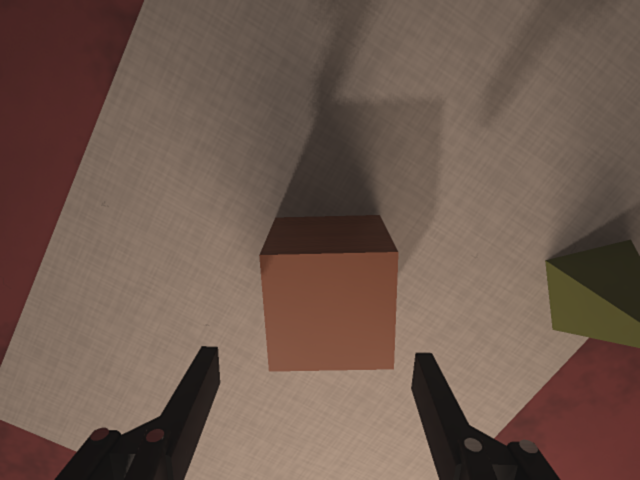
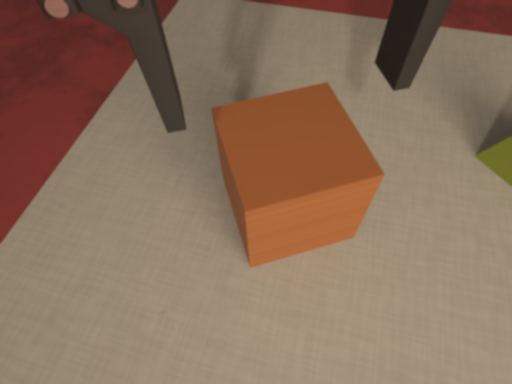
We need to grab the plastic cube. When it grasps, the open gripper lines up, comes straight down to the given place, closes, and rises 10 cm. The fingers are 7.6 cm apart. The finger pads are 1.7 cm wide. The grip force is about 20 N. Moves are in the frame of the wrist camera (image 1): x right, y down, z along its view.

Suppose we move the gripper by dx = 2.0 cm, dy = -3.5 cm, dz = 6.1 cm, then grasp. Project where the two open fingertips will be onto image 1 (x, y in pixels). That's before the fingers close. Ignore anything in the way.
(283, 266) and (423, 270)

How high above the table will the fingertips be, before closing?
2.4 cm

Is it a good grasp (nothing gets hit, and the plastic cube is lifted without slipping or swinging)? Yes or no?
No
